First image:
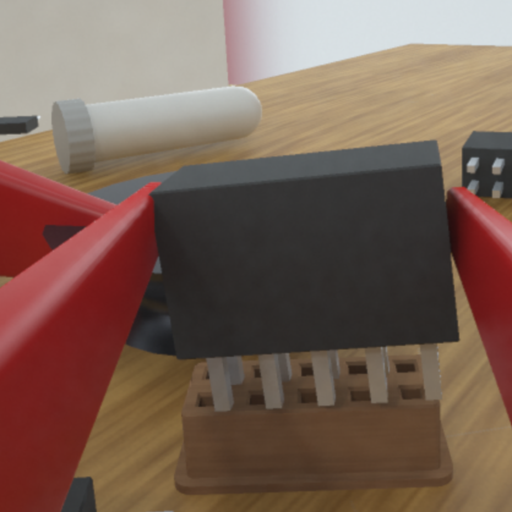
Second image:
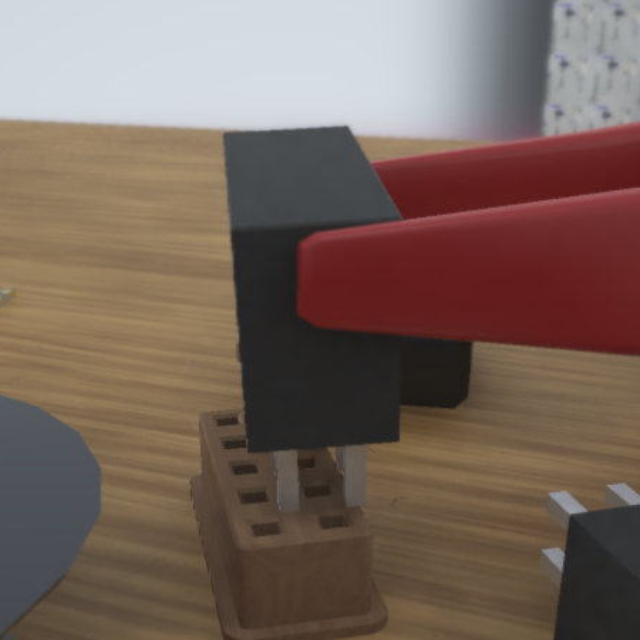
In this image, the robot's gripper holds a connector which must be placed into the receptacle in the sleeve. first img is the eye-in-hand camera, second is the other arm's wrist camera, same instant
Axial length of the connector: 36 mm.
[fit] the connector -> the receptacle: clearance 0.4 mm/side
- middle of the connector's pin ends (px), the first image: x=329, y=387
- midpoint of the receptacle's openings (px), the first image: x=310, y=382
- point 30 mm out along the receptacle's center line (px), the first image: x=302, y=207
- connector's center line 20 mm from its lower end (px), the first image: x=313, y=267
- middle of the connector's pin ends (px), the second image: x=309, y=437
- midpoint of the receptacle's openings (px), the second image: x=275, y=464
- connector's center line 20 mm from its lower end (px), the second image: x=304, y=298
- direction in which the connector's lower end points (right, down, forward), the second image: [0.04, 0.85, 0.52]
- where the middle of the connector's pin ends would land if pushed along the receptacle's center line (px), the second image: x=309, y=450
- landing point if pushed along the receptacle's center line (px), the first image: x=330, y=399

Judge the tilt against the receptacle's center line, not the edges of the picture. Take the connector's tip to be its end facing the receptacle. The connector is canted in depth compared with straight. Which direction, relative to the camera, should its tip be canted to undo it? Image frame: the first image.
Away from the camera

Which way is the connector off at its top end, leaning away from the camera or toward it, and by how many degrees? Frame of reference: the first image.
Away from the camera, 3°

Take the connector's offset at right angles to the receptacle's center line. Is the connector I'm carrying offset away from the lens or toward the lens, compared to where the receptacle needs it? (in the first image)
It's offset toward the lens.

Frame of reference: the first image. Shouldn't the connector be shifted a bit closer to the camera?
No

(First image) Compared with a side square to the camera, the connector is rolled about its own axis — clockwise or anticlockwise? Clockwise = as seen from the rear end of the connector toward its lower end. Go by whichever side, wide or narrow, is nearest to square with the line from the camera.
clockwise

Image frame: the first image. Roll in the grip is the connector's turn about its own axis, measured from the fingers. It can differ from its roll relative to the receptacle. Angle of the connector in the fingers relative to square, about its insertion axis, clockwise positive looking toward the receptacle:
+7°

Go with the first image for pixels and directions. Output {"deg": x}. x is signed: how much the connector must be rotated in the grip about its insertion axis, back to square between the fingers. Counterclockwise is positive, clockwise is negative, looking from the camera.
{"deg": 7}

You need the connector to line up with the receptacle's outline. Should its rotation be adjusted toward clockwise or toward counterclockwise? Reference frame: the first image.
It should be adjusted toward counterclockwise.

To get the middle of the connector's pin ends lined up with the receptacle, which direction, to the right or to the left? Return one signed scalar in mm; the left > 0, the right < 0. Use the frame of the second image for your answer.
+4.5

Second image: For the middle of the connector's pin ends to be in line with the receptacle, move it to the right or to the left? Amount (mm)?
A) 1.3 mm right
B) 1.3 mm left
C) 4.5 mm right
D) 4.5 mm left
D

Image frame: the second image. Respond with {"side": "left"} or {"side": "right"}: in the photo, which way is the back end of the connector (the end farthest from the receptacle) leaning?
{"side": "left"}

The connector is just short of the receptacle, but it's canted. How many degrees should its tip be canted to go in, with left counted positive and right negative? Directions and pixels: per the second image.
+2°
